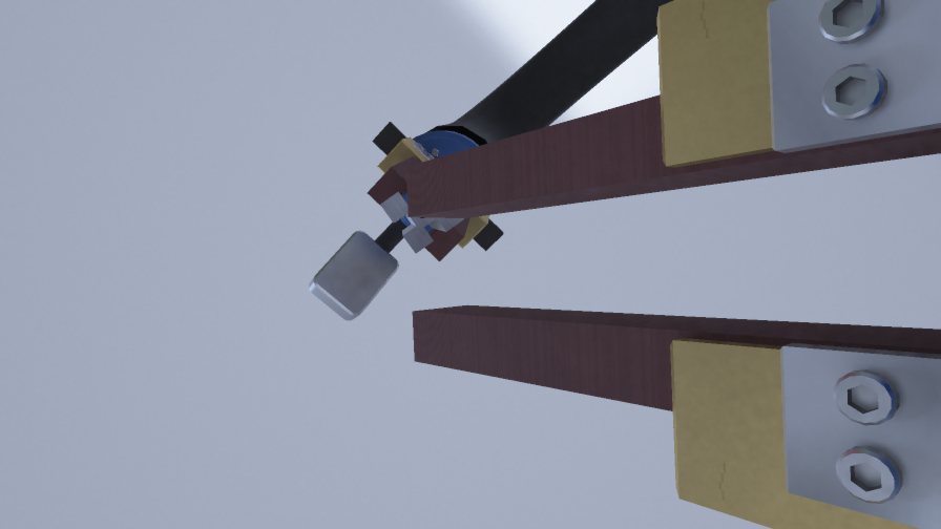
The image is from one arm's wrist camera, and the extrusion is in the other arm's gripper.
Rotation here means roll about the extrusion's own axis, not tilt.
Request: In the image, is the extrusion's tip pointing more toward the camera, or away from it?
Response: Toward
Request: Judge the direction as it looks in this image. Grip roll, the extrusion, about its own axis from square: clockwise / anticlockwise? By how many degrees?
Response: Clockwise, 10.7°
